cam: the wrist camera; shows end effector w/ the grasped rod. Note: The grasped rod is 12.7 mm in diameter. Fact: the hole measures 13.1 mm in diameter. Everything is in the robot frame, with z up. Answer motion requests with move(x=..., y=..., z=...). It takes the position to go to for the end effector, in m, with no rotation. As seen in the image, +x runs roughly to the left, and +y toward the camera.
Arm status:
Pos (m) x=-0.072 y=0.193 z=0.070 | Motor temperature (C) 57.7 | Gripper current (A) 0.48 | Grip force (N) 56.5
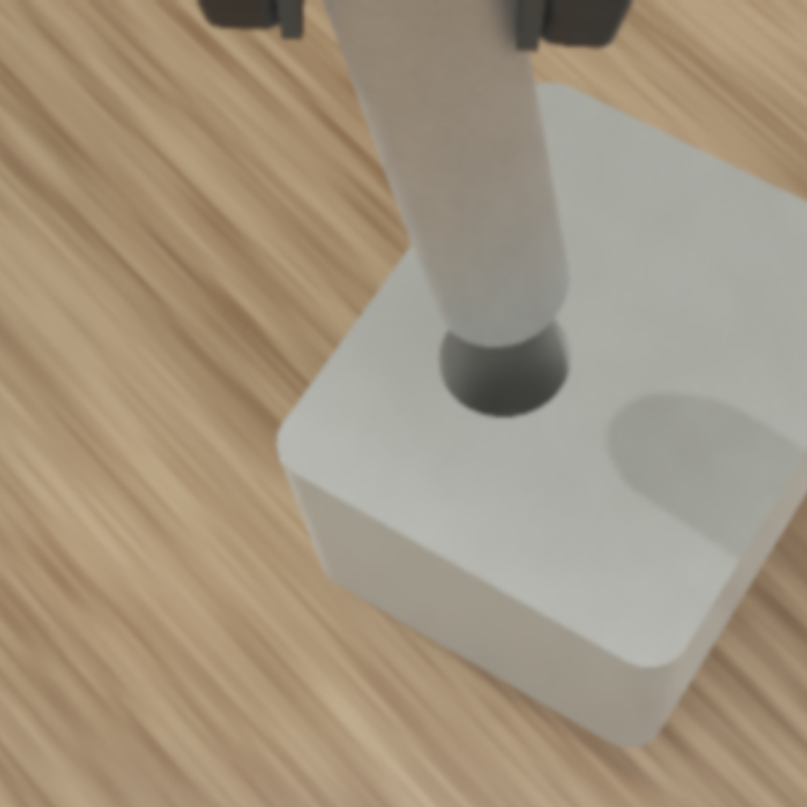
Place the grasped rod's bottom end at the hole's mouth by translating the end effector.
move(x=-0.072, y=0.195, z=0.061)
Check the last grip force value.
56.5 N
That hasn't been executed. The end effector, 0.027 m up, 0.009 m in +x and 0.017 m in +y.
move(x=-0.063, y=0.210, z=0.097)
